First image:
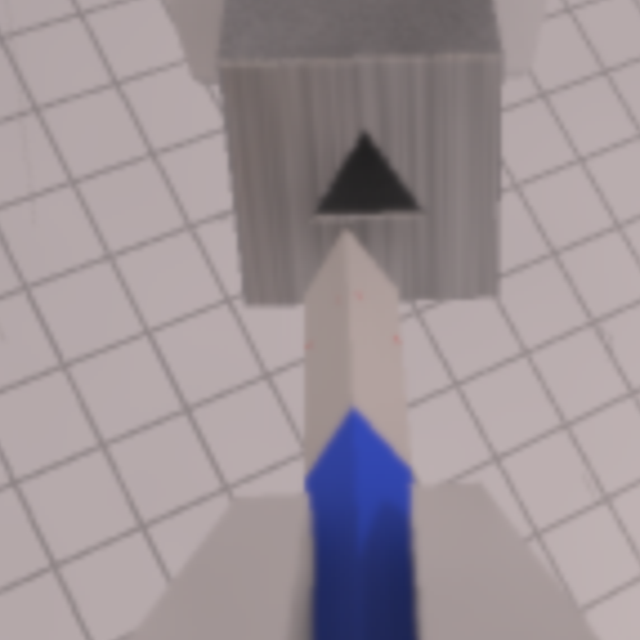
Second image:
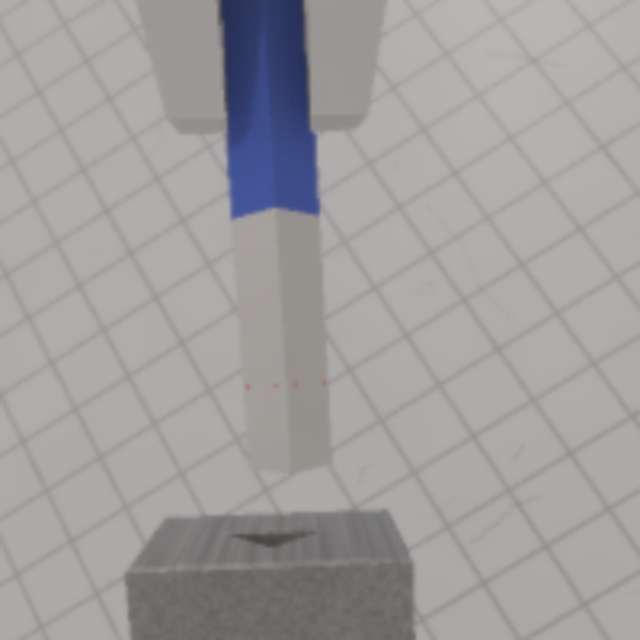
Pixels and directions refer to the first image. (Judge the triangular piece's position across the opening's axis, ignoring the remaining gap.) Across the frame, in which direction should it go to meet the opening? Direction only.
right
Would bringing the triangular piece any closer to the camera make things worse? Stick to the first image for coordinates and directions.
No
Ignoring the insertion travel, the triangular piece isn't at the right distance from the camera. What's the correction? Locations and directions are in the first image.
Bring it closer to the camera.
